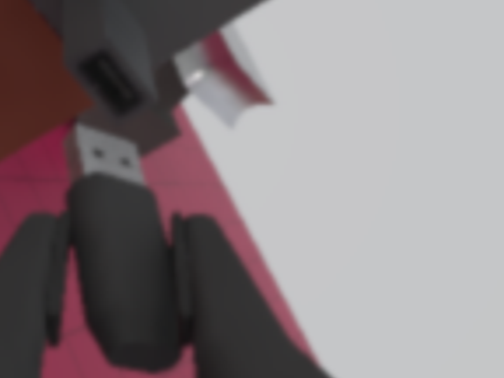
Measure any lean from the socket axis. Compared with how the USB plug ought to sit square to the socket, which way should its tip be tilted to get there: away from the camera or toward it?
Away from the camera
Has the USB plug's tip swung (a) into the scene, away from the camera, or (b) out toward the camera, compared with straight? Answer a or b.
b
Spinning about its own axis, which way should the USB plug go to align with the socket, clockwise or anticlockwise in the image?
It should go clockwise.
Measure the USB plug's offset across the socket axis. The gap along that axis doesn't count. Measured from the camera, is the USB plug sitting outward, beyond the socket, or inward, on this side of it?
Outward
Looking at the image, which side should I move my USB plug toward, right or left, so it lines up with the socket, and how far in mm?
Right, 3 mm
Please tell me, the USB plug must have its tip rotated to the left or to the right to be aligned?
To the right.
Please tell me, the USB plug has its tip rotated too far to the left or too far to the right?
Too far to the left.
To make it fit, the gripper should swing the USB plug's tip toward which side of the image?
Right
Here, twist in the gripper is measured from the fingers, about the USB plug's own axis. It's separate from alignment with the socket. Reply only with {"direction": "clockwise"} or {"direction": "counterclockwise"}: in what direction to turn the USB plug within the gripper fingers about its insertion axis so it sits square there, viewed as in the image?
{"direction": "counterclockwise"}
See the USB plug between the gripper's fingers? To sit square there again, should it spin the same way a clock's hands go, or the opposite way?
It should spin the opposite way to a clock's hands, by 33°.
